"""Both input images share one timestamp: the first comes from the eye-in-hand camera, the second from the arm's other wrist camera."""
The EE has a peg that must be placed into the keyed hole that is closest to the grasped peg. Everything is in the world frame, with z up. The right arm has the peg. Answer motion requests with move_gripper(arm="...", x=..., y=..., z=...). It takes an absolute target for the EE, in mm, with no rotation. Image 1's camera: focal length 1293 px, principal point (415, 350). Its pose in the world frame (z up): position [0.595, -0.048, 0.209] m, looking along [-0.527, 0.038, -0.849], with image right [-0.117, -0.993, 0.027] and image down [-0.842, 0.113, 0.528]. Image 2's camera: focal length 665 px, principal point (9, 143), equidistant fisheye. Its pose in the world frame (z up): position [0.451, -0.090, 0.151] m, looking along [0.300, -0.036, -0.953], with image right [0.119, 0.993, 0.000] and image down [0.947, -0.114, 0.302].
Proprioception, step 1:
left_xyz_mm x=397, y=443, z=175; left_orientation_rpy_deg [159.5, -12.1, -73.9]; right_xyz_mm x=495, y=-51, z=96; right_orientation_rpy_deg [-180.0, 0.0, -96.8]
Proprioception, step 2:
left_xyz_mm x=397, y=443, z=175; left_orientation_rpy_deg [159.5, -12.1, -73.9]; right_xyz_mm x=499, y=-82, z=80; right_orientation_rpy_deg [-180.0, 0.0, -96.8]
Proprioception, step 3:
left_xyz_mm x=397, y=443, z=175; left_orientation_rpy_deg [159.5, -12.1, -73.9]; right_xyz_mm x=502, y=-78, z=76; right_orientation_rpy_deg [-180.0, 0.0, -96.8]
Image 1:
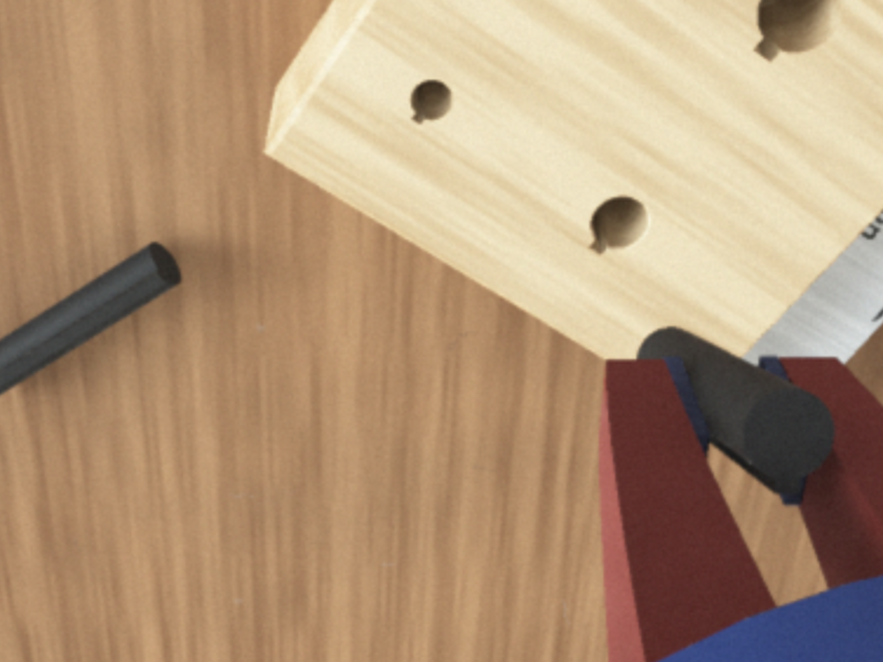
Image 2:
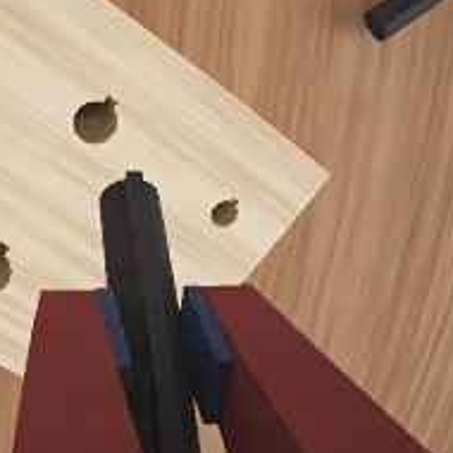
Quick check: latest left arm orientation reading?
[159.5, -12.1, -73.9]
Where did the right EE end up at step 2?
x=499, y=-82, z=80
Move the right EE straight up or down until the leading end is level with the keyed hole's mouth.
move_gripper(arm="right", x=502, y=-78, z=32)
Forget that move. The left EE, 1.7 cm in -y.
move_gripper(arm="left", x=397, y=426, z=175)
